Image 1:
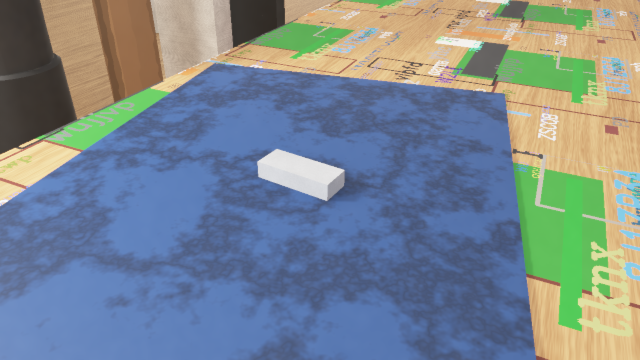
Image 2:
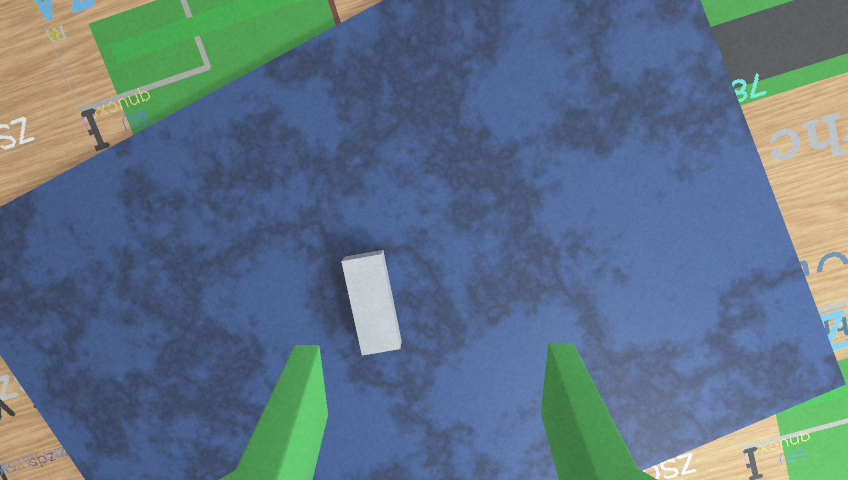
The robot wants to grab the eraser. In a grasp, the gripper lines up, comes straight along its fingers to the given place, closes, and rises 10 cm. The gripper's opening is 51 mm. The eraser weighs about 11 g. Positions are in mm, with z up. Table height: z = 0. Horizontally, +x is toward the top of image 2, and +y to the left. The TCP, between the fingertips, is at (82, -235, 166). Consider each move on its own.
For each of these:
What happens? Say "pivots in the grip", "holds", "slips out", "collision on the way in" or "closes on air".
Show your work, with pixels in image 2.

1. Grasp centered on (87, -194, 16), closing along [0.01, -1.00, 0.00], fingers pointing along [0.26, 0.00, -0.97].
Open fingertips: (303, 241) and (402, 240)
Their height above the table: 16 mm
Way in: clear.
Between the pads: nothing. They close 1 mm short of it.
Answer: closes on air

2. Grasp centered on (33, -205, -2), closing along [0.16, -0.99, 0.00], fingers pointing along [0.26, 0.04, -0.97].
Open fingertips: (334, 335) and (422, 321)
Their height above the table: -2 mm
Way in: a finger hits the table at (426, 341).
Answer: collision on the way in
